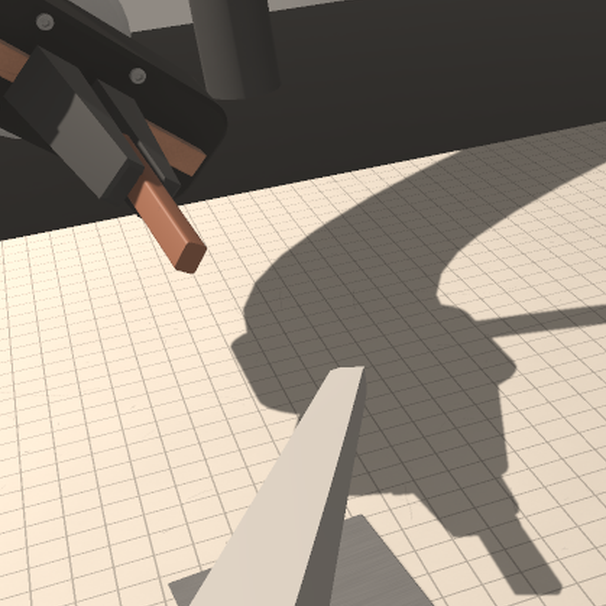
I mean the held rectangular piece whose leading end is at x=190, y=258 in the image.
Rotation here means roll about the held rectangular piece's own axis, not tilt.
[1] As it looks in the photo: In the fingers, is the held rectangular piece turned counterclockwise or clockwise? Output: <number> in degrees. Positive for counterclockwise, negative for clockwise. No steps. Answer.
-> 9.7
